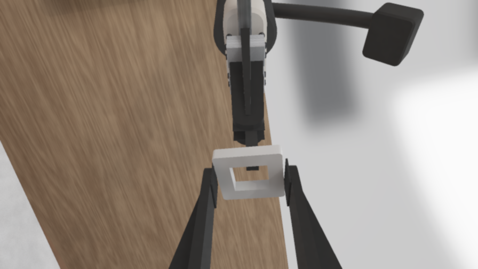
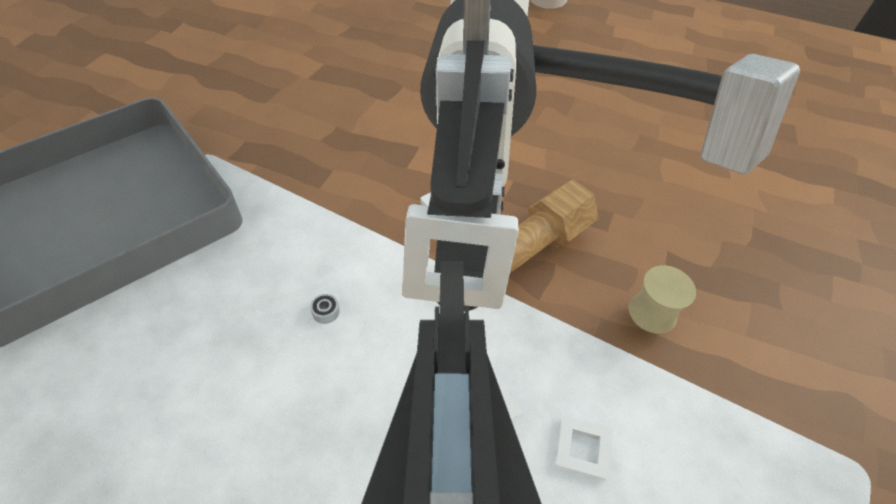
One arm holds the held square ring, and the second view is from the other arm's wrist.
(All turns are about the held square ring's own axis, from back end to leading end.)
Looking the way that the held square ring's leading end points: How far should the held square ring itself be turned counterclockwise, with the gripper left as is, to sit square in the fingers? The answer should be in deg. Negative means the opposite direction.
-5
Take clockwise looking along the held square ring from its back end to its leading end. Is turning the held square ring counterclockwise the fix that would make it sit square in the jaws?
no
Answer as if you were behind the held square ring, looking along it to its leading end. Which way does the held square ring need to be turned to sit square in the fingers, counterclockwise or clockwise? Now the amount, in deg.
5° clockwise
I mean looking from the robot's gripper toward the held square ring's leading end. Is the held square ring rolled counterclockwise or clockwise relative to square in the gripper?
counterclockwise
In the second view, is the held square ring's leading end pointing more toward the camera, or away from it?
toward
